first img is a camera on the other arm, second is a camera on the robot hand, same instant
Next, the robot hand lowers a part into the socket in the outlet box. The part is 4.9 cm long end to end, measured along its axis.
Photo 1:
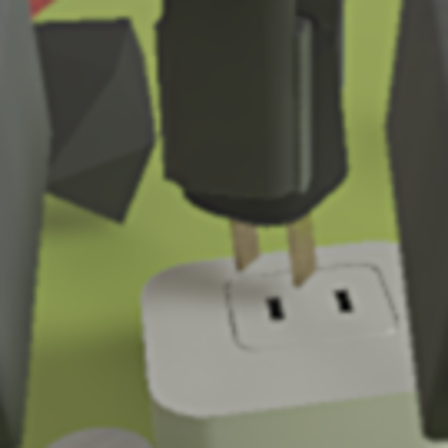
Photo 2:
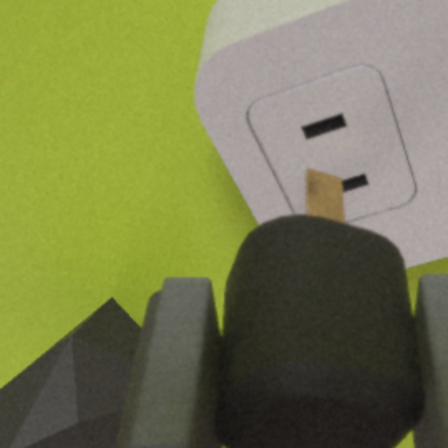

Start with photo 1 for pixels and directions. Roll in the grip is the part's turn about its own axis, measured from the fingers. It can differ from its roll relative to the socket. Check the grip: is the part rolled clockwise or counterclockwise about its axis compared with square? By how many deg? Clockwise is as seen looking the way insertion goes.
clockwise, 21.3°
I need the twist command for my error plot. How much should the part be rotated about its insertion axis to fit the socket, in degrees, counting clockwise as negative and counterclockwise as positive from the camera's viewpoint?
41.0°
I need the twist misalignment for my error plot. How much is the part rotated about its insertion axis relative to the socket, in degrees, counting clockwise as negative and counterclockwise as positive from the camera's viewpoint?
-41.0°
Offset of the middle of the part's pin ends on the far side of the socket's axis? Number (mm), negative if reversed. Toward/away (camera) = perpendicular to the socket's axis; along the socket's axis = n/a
6.2
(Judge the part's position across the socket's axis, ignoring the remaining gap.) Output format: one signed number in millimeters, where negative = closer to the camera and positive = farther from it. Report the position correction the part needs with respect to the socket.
-6.2
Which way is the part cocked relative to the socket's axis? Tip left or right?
right
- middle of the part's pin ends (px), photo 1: (276, 272)
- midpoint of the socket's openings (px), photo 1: (309, 304)
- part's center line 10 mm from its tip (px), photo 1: (271, 226)
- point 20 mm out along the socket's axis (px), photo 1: (305, 211)
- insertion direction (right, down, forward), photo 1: [0.05, 0.90, 0.42]
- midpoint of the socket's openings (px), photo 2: (336, 157)
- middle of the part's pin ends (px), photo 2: (310, 201)
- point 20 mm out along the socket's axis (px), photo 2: (341, 230)
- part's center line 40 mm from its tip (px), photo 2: (317, 384)
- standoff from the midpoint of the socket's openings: 3.4 mm
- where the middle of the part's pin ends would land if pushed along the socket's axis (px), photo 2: (310, 190)
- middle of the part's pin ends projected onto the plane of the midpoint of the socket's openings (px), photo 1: (277, 287)
